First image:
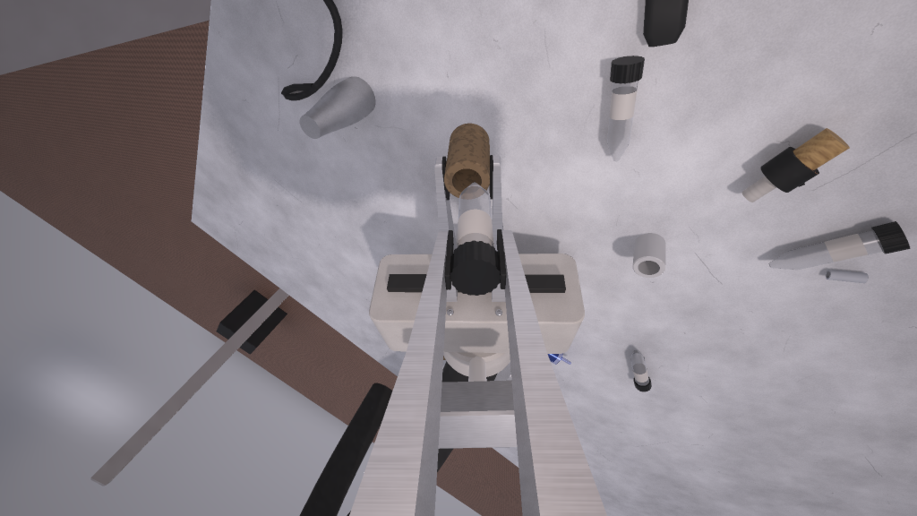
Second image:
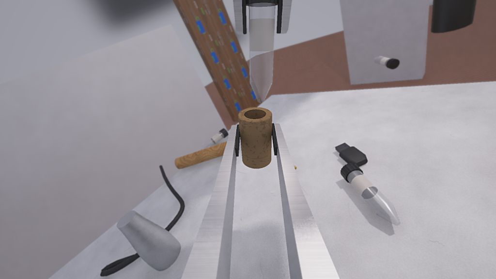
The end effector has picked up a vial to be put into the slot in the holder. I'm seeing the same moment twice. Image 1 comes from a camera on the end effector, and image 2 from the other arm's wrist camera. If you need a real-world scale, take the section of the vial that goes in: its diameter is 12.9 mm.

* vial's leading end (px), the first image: (474, 185)
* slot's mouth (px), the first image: (466, 181)
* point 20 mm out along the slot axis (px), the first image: (465, 209)
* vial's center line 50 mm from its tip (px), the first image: (475, 262)
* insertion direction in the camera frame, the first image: [0.05, -0.73, 0.69]
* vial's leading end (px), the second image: (260, 101)
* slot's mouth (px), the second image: (255, 113)
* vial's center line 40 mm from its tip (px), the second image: (261, 25)
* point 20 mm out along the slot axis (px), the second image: (253, 81)
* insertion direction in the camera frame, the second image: [0.05, 0.83, 0.55]
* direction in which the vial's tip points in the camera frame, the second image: [0.01, 0.88, 0.47]
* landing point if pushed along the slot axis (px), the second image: (261, 112)
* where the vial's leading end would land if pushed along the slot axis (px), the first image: (474, 176)
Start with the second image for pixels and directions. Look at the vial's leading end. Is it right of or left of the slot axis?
right
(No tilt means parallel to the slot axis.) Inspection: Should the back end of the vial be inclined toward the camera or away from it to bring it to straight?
The back end should be inclined 5.2° toward the camera.
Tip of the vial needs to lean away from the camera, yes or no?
Yes
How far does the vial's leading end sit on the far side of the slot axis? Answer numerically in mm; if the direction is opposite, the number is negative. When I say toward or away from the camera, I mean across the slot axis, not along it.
2.4
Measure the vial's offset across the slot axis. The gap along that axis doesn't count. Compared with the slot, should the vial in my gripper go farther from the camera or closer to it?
It should go closer to the camera.
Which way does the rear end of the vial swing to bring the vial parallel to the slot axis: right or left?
left
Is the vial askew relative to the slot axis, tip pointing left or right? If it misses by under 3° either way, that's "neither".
neither
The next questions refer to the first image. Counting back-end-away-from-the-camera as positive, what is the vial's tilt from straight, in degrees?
-5.3 degrees
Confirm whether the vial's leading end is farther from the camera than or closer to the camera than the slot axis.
closer
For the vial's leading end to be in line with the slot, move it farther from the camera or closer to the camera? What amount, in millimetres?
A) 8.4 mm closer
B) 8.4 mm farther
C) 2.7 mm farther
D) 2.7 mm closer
C
